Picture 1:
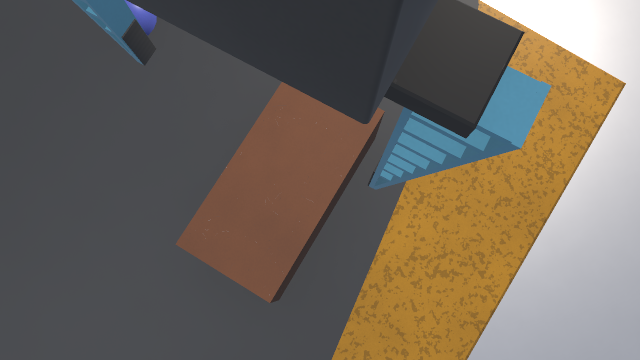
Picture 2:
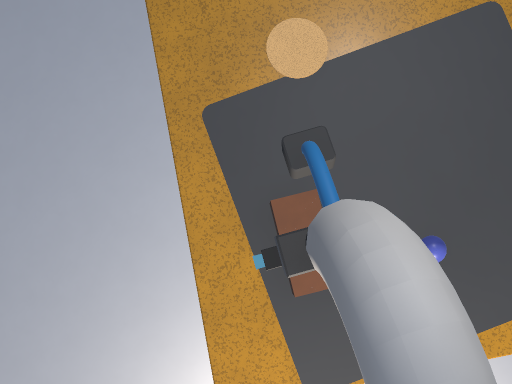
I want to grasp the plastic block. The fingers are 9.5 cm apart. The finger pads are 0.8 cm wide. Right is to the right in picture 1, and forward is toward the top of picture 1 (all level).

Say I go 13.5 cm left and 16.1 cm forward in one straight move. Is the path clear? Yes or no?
Yes
